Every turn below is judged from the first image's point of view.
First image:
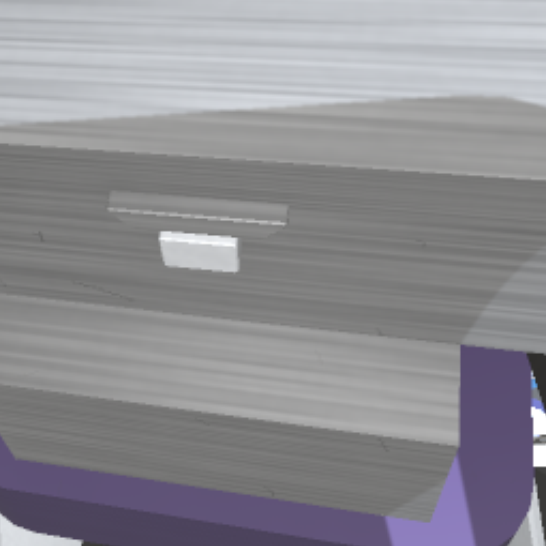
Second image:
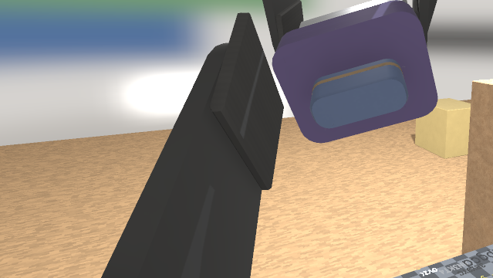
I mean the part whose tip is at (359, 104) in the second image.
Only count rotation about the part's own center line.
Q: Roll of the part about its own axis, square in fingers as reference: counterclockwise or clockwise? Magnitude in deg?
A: clockwise, 13 degrees
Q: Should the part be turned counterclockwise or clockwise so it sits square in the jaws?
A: counterclockwise
